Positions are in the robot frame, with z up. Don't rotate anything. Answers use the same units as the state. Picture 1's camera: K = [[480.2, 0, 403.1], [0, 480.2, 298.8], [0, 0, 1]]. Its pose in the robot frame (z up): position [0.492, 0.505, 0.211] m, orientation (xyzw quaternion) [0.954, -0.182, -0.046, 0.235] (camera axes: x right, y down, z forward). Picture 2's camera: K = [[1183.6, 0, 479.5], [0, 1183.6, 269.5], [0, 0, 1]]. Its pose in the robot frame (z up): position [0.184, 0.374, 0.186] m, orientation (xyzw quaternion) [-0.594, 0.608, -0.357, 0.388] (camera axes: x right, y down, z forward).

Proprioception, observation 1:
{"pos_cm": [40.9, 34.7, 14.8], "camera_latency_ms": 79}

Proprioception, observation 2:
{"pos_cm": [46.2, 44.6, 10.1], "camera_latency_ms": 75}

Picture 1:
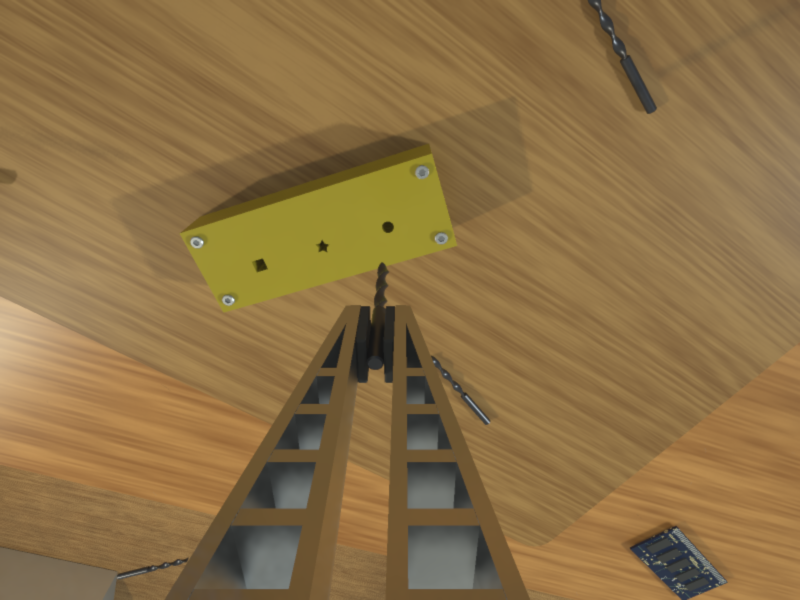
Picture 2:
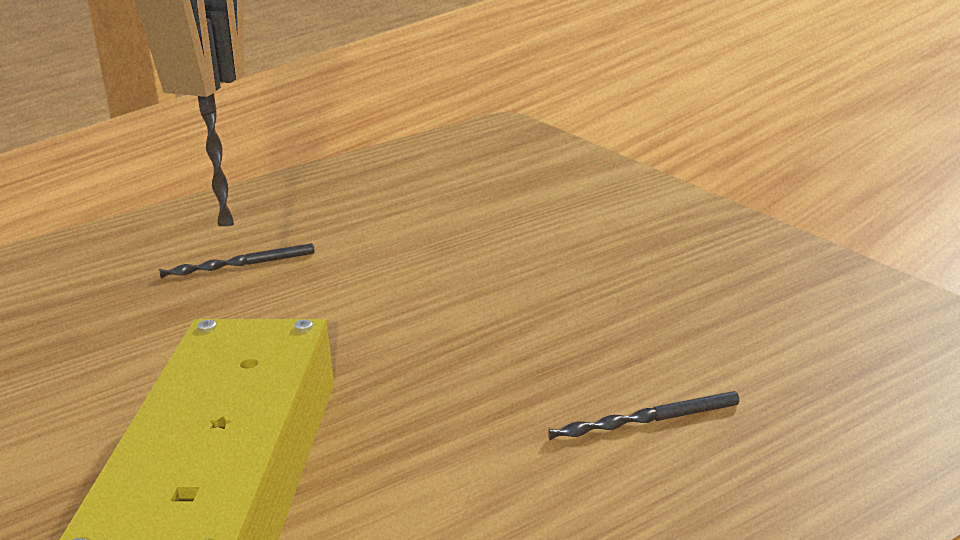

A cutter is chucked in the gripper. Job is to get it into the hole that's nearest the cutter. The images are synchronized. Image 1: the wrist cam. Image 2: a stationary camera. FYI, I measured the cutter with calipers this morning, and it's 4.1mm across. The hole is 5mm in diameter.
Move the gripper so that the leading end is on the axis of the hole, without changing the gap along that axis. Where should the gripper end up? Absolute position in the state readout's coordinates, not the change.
[46.2, 44.6, 10.1]
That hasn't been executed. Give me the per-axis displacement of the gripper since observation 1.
[5.3, 9.9, -4.7]
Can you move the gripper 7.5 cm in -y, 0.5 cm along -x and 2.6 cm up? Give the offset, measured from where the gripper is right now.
[-0.5, -7.5, 2.6]
